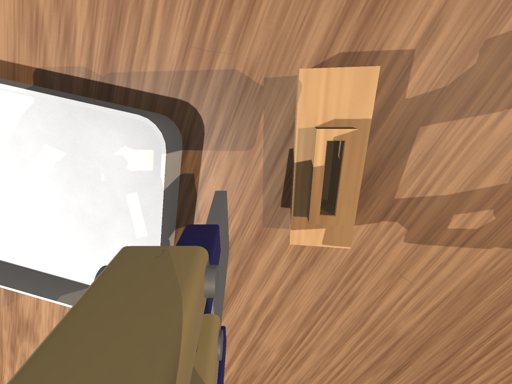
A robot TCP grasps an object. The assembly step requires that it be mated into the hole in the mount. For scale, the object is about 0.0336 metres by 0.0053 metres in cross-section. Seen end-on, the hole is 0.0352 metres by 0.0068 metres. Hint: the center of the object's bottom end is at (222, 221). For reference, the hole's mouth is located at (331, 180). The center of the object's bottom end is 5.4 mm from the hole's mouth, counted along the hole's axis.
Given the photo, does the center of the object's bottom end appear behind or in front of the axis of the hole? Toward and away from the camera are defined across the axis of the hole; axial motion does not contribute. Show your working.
Tip at (222, 221), hole at (331, 180)
Gap along the axis ≈ 5.4 mm
Pushed straight in, it lands at (225, 216)
Its miss has a component of 50.0 px away from the viewer
Scale that way ≈ 1.92 px/mm
Offset = 50.0 / 1.92 = 26.0 mm
Final answer: Behind

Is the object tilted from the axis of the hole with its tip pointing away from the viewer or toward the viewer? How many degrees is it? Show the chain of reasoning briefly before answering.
Tip at (222, 221)
10 mm back along its center line: (220, 233)
If it were straight, that would be at (217, 231)
The difference has a component of 1.6 px away from the viewer
At about 1.91 px/mm, that's 1.6 / 1.91 = 0.8 mm
Its tail end leans asin(0.8 / 10) = 5° that way, so its tip points toward the viewer
Final answer: Toward, 5°

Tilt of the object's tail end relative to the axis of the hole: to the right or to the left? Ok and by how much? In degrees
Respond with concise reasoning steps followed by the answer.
Tip at (222, 221)
10 mm back along its center line: (220, 233)
If it were straight, that would be at (217, 231)
The difference has a component of 3.6 px to the right
At about 2.16 px/mm, that's 3.6 / 2.16 = 1.7 mm
Its tail end leans asin(1.7 / 10) = 10° that way, so its tip points to the left
Final answer: Right, 10°

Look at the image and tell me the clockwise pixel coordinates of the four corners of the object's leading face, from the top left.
(215, 190), (226, 190), (229, 248), (219, 248)

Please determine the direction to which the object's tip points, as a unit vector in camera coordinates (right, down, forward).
[-0.01, -0.44, 0.90]

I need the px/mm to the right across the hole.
2.3

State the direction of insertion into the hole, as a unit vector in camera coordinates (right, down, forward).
[0.15, -0.35, 0.92]
